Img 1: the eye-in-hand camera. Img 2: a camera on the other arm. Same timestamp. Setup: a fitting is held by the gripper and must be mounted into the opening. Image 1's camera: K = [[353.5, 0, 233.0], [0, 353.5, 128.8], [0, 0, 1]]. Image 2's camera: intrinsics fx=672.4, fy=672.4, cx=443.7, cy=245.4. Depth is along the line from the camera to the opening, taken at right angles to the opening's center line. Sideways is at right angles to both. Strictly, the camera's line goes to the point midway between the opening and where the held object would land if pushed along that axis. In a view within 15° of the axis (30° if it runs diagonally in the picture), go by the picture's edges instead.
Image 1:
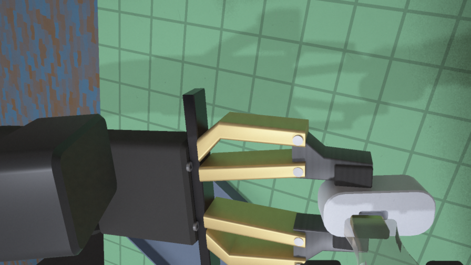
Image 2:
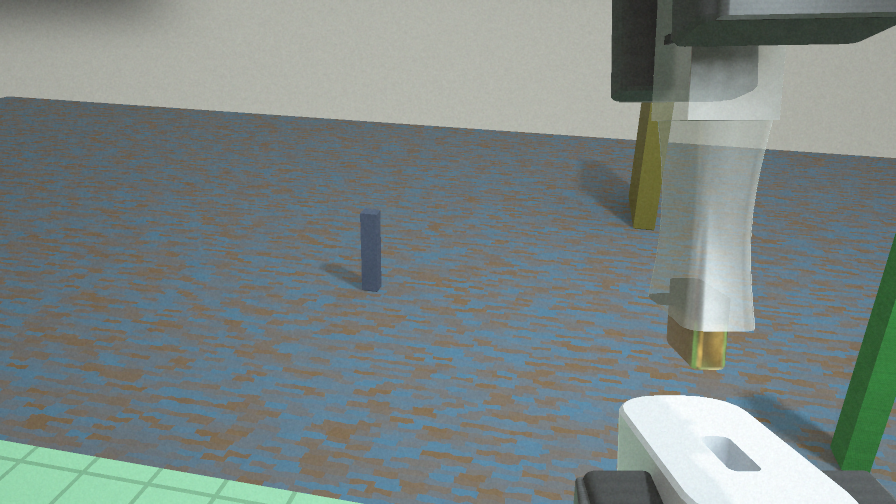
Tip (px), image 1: [366, 219]
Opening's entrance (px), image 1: [373, 215]
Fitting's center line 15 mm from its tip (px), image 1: [376, 243]
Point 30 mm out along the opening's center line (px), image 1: [400, 260]
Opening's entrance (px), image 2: [728, 452]
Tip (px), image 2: [693, 354]
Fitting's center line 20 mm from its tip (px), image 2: [704, 205]
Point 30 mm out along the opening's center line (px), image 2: [738, 253]
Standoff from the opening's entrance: 17.4 mm
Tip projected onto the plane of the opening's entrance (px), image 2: [688, 478]
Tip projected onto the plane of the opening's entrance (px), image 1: [354, 197]

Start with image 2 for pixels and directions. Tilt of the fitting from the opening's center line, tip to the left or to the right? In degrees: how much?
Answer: 1° left

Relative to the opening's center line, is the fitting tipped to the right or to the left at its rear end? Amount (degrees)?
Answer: 1° right

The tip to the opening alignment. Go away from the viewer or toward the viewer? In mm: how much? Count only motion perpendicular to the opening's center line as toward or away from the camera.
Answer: 11.3 mm away

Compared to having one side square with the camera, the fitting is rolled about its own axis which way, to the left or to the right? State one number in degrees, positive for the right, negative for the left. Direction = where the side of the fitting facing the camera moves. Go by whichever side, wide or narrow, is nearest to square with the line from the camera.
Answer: 20

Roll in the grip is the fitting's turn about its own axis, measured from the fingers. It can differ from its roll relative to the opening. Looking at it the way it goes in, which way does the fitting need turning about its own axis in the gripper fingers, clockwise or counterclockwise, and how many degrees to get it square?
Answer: 3° clockwise

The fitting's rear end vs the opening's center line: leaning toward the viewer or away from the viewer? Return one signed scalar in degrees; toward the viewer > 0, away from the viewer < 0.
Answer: 4

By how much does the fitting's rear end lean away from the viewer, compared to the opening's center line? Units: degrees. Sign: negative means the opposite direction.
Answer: -4
